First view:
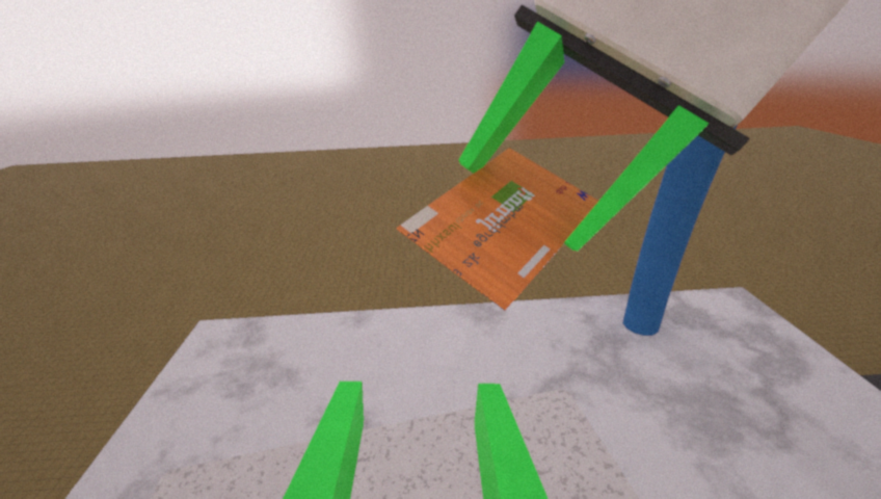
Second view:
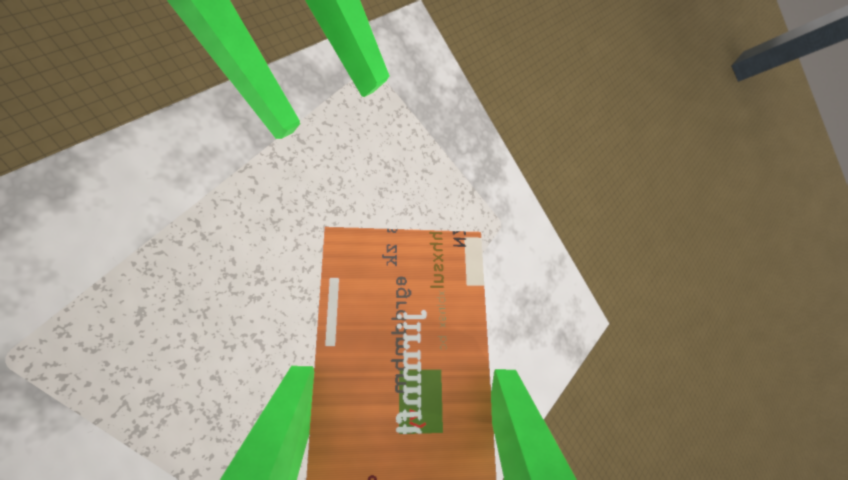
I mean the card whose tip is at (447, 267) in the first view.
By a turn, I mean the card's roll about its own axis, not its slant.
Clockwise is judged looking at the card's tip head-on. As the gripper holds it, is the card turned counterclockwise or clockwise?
counterclockwise

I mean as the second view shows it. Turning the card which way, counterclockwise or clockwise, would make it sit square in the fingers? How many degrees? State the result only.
4.8° counterclockwise
